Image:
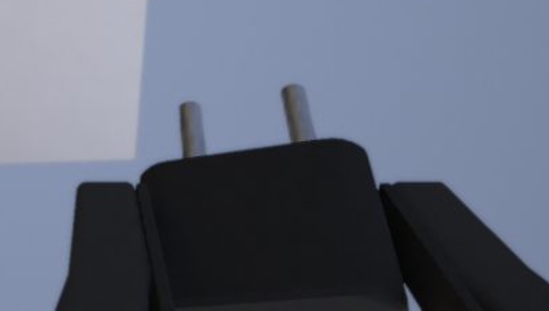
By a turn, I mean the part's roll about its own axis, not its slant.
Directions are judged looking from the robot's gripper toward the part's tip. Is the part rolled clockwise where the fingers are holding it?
no

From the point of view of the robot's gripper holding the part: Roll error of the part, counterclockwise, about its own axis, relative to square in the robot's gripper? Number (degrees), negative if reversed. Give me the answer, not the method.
23

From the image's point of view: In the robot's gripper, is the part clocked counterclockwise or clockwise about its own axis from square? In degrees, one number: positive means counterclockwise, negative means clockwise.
23
